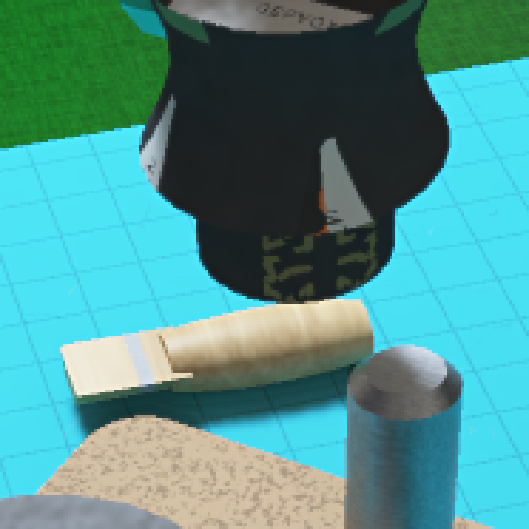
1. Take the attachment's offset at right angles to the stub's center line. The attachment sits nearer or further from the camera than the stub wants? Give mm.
Further, 8 mm.
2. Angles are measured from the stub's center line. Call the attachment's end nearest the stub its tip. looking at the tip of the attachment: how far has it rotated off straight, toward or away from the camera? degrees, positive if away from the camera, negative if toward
+2°
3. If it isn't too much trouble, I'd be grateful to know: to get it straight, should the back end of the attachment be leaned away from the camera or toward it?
Away
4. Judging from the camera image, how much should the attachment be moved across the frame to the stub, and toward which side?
13 mm toward the right
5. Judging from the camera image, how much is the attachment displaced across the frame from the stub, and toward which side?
13 mm toward the left
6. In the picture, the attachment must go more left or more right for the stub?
More right
